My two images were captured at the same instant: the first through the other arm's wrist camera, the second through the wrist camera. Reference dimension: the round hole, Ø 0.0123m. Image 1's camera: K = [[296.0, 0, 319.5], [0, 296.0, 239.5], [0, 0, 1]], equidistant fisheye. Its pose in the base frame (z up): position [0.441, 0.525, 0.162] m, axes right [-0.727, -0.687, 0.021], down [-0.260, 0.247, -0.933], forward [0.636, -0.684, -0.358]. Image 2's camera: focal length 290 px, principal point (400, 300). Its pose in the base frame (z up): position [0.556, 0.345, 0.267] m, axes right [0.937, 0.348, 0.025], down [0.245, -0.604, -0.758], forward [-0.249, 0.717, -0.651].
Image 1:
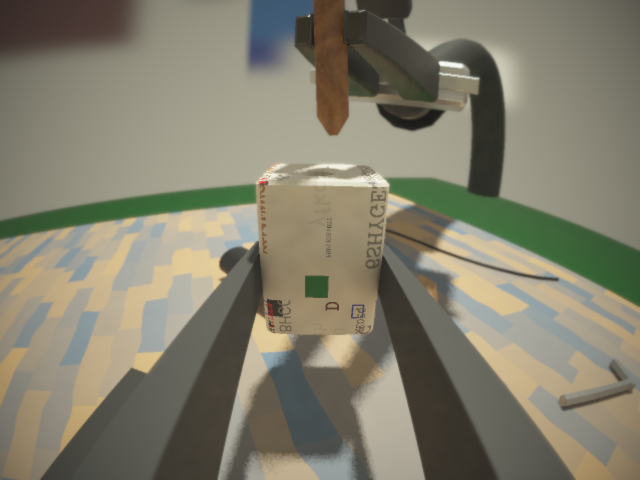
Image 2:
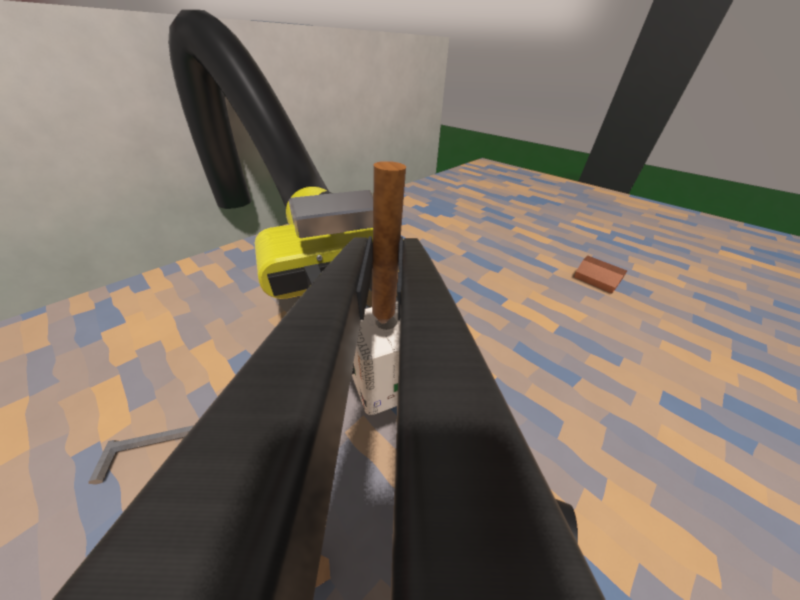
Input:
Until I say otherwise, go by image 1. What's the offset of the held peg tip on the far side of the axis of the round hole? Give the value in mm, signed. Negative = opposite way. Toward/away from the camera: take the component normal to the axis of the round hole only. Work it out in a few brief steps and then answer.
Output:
Image 1: leading end at (333, 135), round hole at (316, 172)
Image 2: leading end at (383, 321), round hole at (386, 321)
Let g be the gap along the axis, d the offset away from image 1's camera, and s the offset to the right in image 1
s ≈ 5.7 mm
In image 1 it looks 13.7 mm out along the axis: 0.99 g + 0.16 d = 13.7
In image 2 it looks 0.0 mm out along the axis: 0.73 g - 0.65 d - 0.23 s = 0.0
Solving: g = 12.0 mm, d = 11.4 mm
Final answer: 11.4

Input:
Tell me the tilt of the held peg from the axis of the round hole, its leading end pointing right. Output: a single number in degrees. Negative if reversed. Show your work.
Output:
Leading end at (333, 135)
50 mm back along its center line: (329, 7)
If it were straight, that would be at (335, 6)
The difference has a component of 6.6 px left
At about 2.78 px/mm, that's 6.6 / 2.78 = 2.4 mm
Its tail end leans asin(2.4 / 50) = 3° that way, so its leading end points right
Final answer: 3

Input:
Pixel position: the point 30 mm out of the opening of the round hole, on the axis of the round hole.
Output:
(317, 82)

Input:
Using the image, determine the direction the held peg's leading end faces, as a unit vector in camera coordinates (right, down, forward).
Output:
[0.03, 0.93, 0.36]

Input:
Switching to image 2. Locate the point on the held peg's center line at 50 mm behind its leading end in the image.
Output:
(387, 233)

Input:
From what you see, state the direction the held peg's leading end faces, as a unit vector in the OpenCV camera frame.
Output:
[-0.07, 0.77, 0.63]

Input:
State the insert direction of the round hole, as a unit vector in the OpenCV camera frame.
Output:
[-0.02, 0.77, 0.63]

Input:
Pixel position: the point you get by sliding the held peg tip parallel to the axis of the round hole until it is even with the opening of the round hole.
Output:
(383, 337)

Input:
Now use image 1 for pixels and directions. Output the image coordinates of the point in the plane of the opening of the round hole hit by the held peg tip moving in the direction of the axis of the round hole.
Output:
(332, 167)

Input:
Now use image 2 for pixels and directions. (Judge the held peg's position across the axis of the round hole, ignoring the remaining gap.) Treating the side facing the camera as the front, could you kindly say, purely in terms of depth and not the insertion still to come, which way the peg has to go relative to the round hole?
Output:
Toward the back
